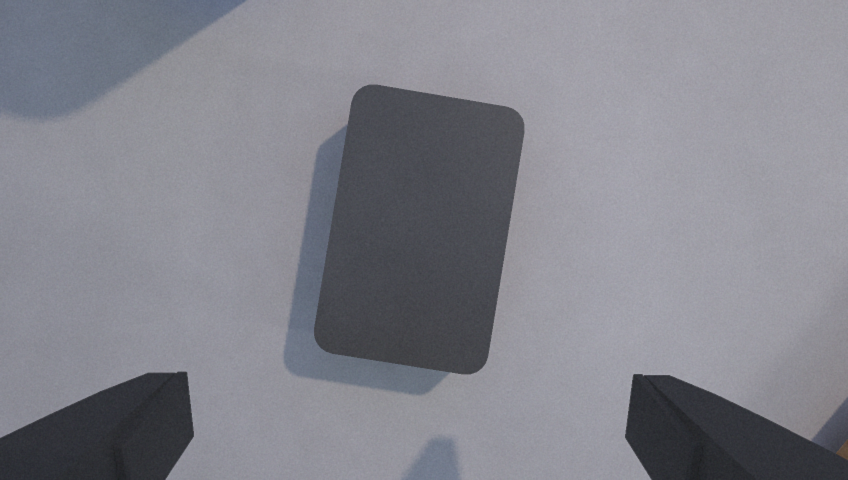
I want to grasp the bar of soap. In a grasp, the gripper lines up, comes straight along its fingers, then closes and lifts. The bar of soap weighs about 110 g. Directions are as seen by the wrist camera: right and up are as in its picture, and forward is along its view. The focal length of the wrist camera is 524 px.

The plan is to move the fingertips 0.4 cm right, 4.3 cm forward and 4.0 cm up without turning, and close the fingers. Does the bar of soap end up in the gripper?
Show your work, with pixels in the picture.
Open fingertips: [265, 235] and [589, 238]
Their height above the table: 3.1 cm
Way in: clear.
Between the pads: nothing. They close 0.2 cm short of it.
Answer: No
